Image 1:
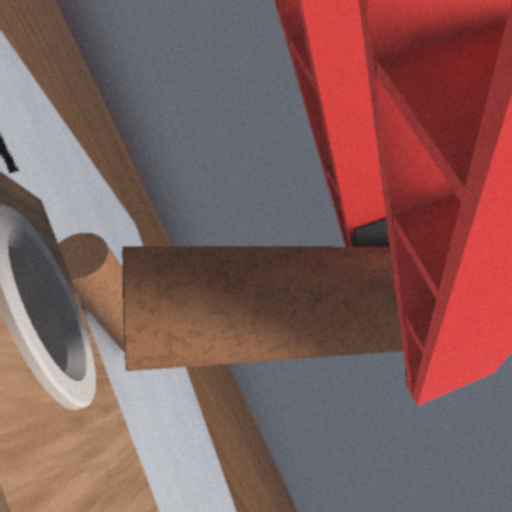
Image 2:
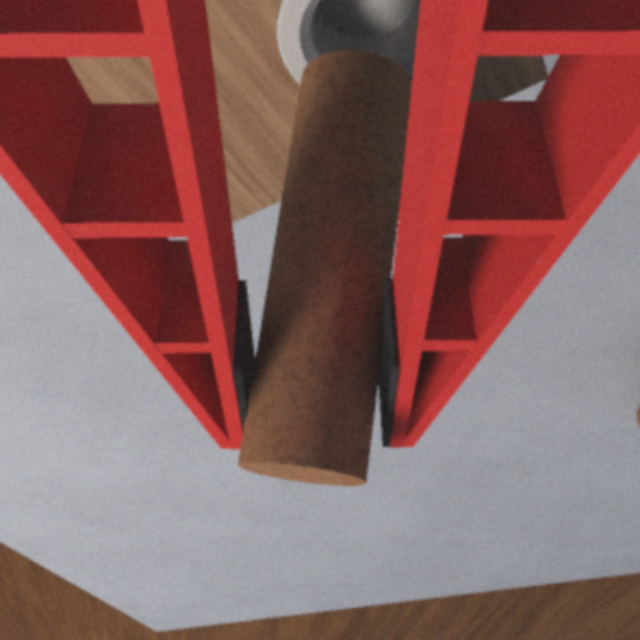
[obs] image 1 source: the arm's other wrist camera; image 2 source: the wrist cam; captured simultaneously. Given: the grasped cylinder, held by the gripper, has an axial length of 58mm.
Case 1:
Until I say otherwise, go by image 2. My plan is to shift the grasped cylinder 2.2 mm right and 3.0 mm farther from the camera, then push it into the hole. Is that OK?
Not yet. That move goes the wrong way. Tilt the grasped cylinder's tail end 10 degrees right and 19 degrees closer to the camera, pivoting on its tip. Move the grasped cylinder 2.2 mm right and 3.0 mm closer to the camera. Then guide it straight in.
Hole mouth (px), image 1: [50, 305]
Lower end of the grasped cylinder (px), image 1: [123, 308]
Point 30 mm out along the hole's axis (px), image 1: [273, 229]
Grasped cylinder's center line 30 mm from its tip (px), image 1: [337, 301]
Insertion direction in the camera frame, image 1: [-0.90, 0.35, -0.25]
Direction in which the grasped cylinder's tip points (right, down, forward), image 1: [-0.90, 0.02, -0.43]
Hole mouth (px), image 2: [368, 36]
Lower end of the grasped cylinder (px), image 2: [357, 86]
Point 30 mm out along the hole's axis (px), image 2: [379, 171]
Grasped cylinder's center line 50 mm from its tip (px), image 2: [310, 411]
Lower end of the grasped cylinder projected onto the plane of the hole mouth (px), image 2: [355, 54]
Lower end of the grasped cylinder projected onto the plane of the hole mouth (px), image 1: [63, 329]
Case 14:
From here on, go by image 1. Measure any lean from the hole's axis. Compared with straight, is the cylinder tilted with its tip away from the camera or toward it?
It's tilted with its tip toward the camera.
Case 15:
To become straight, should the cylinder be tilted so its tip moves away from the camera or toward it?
It should be tilted so its tip moves away from the camera.
